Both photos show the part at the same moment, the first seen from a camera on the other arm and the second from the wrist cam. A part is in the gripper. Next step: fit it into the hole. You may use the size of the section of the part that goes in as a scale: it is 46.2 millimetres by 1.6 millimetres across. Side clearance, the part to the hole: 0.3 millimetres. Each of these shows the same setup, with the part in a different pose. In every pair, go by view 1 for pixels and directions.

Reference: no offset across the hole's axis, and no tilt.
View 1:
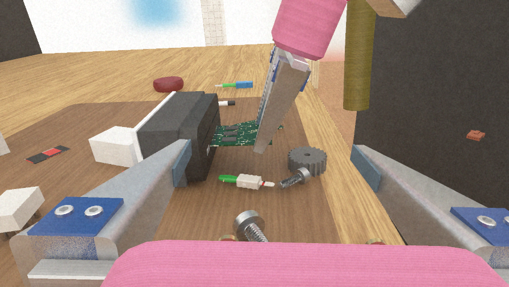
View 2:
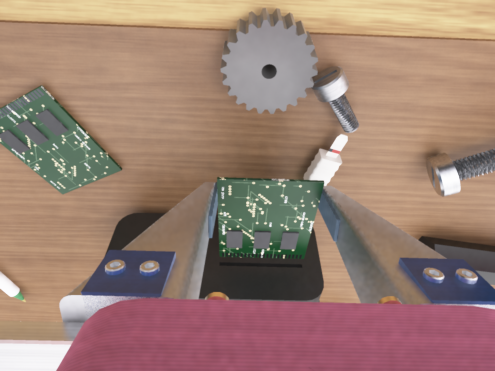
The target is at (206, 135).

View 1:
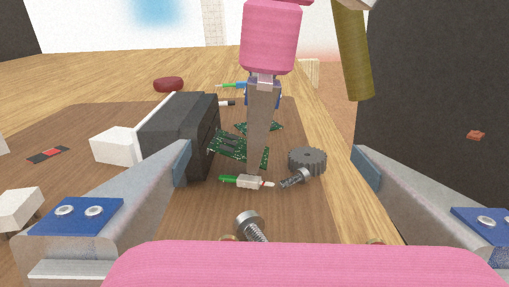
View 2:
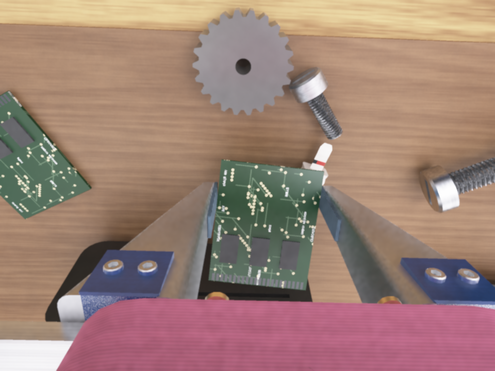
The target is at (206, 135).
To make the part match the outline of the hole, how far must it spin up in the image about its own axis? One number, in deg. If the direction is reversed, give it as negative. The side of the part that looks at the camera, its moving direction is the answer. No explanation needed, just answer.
-1

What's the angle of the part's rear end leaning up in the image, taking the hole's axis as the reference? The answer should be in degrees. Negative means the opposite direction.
-22

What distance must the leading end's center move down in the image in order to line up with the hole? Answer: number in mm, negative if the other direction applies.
-2
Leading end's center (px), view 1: (212, 137)
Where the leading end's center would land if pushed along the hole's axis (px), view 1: (204, 138)

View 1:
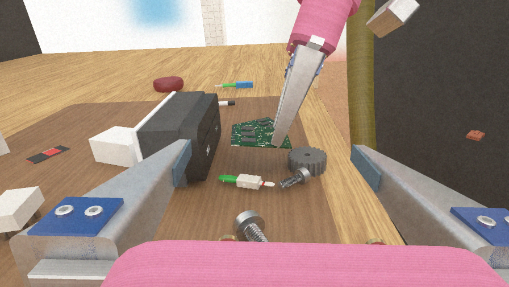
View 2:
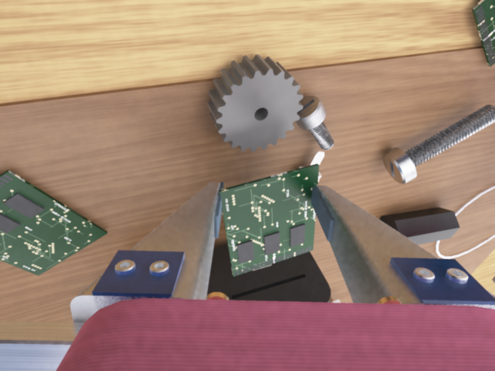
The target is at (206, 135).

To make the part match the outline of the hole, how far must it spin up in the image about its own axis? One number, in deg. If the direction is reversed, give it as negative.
0

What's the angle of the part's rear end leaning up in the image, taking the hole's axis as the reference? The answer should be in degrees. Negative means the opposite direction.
-5

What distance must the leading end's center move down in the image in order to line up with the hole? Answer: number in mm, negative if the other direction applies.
0
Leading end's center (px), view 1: (231, 134)
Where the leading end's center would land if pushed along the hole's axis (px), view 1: (206, 135)
